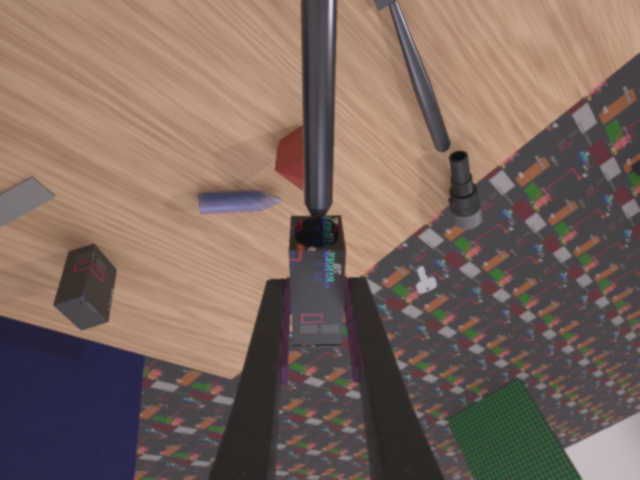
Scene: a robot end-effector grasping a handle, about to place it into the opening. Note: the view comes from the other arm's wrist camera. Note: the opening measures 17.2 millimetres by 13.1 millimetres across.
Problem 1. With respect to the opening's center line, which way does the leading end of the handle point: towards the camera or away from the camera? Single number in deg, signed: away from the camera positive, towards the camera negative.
0
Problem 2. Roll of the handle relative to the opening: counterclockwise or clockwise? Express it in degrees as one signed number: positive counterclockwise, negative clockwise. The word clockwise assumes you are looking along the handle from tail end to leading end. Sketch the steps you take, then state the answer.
Across its leading end, its midline runs from (309, 211) to (326, 211)
Matched to the opening, that would run from (309, 211) to (326, 211)
So it's rolled about 0°
Answer: 0
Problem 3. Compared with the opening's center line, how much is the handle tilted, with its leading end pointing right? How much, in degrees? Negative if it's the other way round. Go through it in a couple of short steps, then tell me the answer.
Leading end at (318, 211)
50 mm back along its center line: (318, 16)
If it were straight, that would be at (318, 16)
The difference has a component of 0.4 px right
At about 4.43 px/mm, that's 0.4 / 4.43 = 0.1 mm
Its tail end leans asin(0.1 / 50) = 0° that way
Answer: 0
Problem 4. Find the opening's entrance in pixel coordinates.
(316, 231)
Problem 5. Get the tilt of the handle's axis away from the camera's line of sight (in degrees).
61
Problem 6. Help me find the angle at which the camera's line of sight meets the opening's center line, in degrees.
59
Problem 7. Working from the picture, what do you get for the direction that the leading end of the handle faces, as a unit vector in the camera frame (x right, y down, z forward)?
[-0.01, 0.84, 0.54]
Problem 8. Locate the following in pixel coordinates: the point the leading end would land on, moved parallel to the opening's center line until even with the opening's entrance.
(318, 229)
